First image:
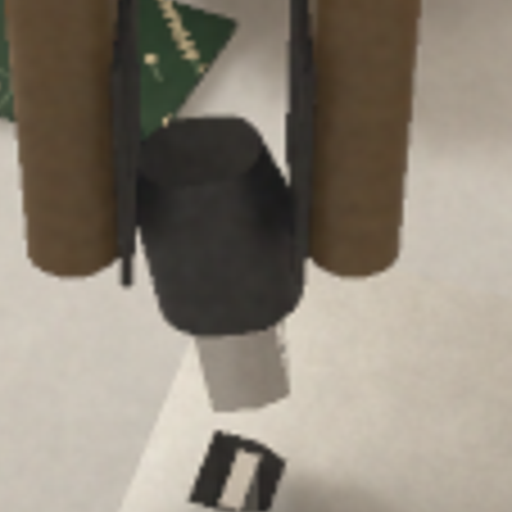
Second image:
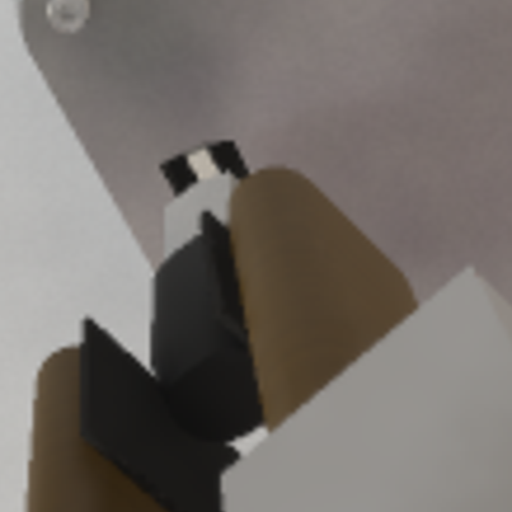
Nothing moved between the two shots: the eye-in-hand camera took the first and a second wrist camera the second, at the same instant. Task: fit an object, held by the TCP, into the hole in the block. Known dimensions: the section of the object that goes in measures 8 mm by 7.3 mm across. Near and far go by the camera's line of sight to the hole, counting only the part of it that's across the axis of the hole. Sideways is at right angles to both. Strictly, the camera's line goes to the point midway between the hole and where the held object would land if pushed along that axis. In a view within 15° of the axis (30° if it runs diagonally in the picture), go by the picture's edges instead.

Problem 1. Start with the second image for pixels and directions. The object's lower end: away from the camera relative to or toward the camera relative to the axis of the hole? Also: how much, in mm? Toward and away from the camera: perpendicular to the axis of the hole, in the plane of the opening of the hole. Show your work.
The second image: tip at (219, 210), hole at (210, 179)
The first image: tip at (251, 378), hole at (239, 475)
Let g be the gap along the axis, d the offset away from the second image's camera, and s the offset to the right in the second image
s ≈ -0.2 mm
In the second image it looks 3.1 mm out along the axis: 0.52 g + 0.85 d = 3.1
In the first image it looks 9.1 mm out along the axis: 0.51 g - 0.79 d - 0.33 s = 9.1
Solving: g = 12.0 mm, d = -3.7 mm
Answer: toward, 3.7 mm
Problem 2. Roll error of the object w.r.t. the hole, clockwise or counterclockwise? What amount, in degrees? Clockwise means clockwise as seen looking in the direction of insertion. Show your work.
Across its tip, its midline runs from (192, 231) to (248, 188)
Matched to the hole, that would run from (185, 223) to (254, 196)
So it's rolled about 18° counterclockwise
Answer: counterclockwise, 18 degrees
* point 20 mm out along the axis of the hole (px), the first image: (239, 359)
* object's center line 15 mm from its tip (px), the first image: (226, 270)
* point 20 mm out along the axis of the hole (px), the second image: (251, 280)
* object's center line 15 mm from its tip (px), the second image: (223, 297)
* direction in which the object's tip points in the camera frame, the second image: [0.03, -0.59, 0.81]
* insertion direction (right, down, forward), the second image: [-0.15, -0.56, 0.82]
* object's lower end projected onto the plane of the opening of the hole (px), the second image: (196, 152)
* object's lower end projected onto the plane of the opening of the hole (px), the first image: (251, 445)
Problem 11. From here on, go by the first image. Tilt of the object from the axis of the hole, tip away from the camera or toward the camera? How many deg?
toward, 6 degrees
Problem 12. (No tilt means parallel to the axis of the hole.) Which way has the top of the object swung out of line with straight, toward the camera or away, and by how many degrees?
Away from the camera, 6°
